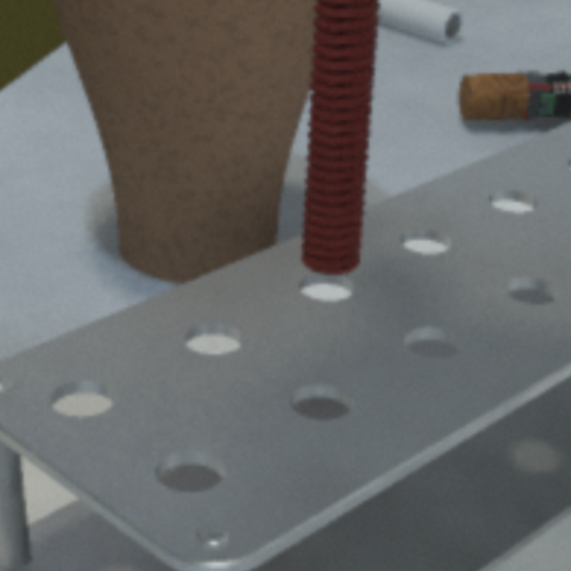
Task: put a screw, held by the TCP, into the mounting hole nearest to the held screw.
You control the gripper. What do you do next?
It's lined up and straight, so push it straight in.
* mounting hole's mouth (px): (321, 401)
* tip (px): (330, 262)
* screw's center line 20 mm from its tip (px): (339, 116)
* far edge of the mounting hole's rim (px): (322, 384)
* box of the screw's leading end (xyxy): [301, 248, 359, 276]
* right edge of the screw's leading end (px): (359, 264)
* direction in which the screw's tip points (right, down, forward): [-0.05, 0.79, 0.61]
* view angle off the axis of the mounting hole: 56.2°
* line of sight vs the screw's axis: 62.1°
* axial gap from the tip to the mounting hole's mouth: 22.2 mm
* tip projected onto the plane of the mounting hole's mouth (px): (321, 401)
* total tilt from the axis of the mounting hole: 0.0°
